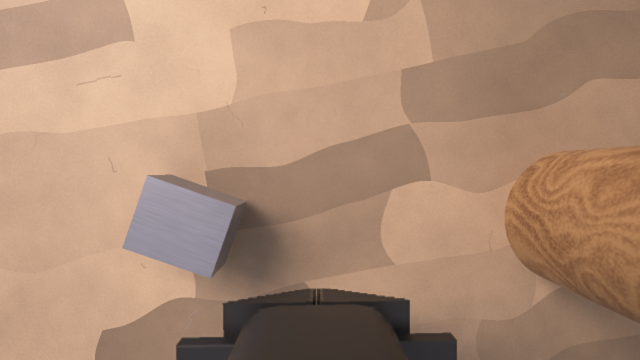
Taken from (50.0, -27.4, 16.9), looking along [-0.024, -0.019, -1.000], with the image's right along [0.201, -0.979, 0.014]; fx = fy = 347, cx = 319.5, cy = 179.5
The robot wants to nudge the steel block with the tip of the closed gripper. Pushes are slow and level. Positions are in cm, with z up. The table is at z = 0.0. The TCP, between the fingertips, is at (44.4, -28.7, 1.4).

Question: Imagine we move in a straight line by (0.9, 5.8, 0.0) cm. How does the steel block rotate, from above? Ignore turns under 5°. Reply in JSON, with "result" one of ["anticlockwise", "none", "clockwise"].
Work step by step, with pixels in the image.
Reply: The push goes from (316, 298) to (194, 253).
In the image, it goes mostly left.
The center of mass is at (189, 222).
The push's line passes below the center of mass.
Pushing left, below the center of mass, turns it clockwise.
Answer: {"result": "clockwise"}
